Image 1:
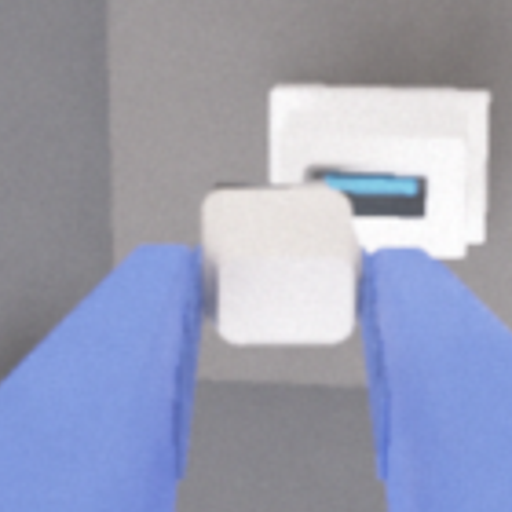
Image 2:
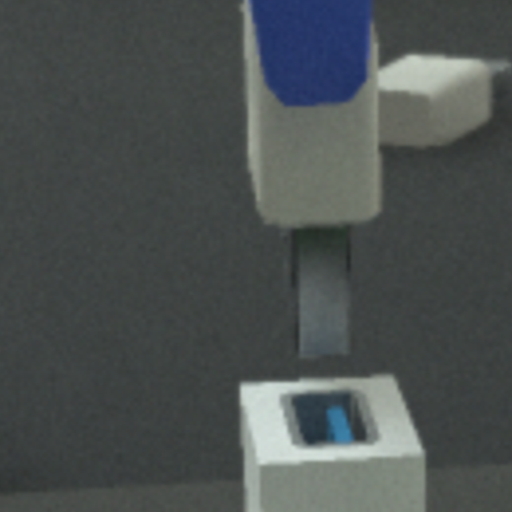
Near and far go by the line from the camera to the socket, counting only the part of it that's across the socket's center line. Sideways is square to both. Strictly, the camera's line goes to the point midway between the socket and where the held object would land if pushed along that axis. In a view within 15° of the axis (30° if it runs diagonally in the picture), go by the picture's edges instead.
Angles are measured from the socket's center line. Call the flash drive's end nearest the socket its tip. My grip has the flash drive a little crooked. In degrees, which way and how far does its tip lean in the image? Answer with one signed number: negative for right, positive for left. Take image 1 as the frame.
9°

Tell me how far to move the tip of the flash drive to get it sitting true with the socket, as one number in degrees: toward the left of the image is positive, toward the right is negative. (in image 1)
-9°

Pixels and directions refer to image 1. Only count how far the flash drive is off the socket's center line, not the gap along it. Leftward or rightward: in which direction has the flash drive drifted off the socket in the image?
Leftward

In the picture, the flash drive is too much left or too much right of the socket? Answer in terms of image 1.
Too much left
